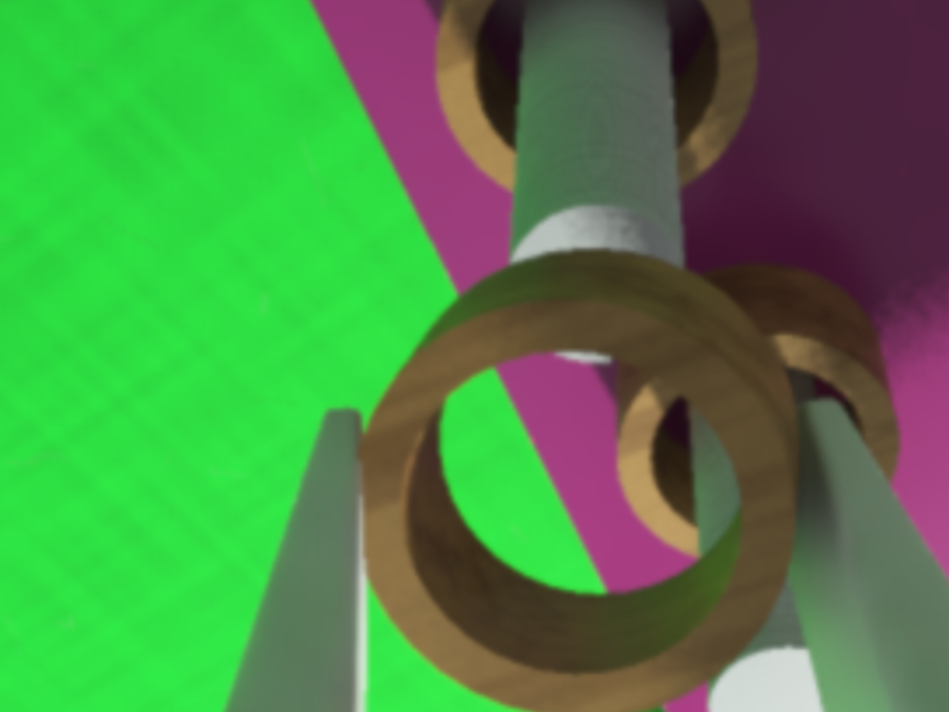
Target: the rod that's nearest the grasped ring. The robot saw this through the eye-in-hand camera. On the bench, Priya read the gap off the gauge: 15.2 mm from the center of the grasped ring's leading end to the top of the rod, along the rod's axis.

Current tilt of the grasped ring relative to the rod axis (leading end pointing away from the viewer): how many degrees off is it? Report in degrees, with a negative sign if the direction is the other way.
16
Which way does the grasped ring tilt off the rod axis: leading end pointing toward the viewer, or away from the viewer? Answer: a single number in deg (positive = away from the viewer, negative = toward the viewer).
16
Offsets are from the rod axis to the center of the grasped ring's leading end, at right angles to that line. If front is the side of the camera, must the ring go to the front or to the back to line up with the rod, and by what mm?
To the front, 5 mm.
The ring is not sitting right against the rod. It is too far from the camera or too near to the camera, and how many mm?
Too far from the camera, by 5 mm.
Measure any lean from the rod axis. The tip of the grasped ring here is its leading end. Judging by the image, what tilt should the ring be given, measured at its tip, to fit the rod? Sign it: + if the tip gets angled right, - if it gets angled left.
-7°
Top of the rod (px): [595, 285]
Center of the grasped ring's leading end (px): [594, 448]
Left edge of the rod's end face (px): [507, 286]
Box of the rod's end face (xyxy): [507, 205, 684, 361]
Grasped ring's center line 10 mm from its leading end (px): [577, 495]
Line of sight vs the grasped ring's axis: 20°
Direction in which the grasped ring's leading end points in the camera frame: [0.18, -0.41, 0.89]
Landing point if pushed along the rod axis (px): [594, 338]
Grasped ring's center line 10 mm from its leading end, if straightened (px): [594, 531]
